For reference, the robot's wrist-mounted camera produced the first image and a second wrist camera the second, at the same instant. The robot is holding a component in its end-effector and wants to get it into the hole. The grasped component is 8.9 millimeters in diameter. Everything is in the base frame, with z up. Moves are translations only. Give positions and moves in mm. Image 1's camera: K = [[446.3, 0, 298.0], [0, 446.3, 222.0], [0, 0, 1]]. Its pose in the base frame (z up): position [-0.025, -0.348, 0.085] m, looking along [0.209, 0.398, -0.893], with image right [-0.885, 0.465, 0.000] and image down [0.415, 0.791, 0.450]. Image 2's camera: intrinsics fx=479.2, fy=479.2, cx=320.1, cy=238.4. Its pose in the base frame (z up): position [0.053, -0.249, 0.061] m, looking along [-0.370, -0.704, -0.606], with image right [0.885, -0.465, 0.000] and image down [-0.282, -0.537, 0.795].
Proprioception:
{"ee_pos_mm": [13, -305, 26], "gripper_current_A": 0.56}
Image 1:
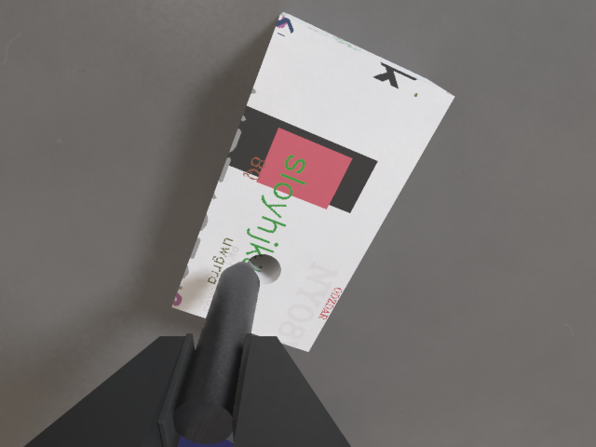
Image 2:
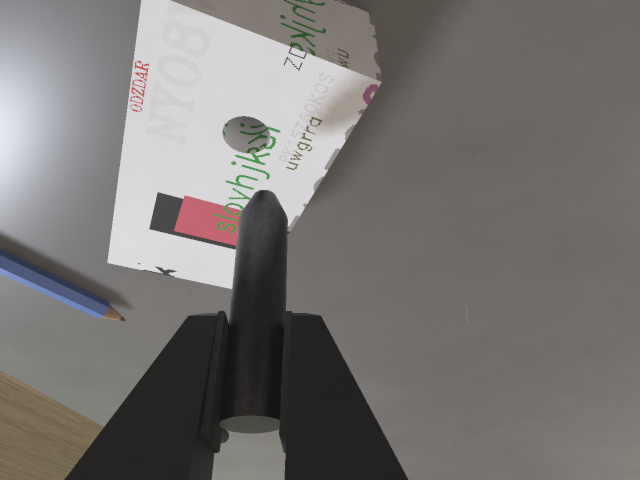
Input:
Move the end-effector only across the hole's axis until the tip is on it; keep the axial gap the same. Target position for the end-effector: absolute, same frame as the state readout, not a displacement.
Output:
[13, -298, 26]
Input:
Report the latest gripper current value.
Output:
0.56 A
